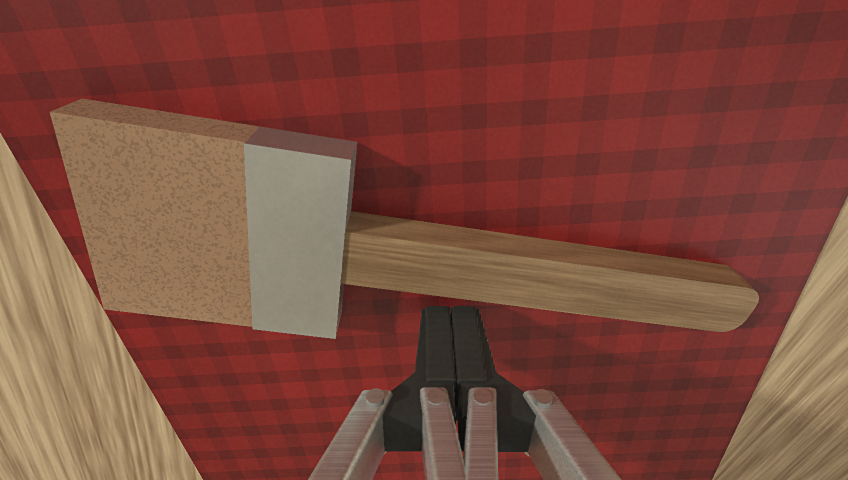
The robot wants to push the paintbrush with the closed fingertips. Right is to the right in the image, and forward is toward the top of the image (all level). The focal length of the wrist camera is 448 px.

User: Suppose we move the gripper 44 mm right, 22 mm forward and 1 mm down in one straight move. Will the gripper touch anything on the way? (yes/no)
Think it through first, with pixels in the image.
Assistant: Path of the gripper's tip: (449, 326) to (595, 271)
Height above the table: 8 mm to 7 mm
After 10 mm, a finger hits the paintbrush at (505, 303).
Answer: yes
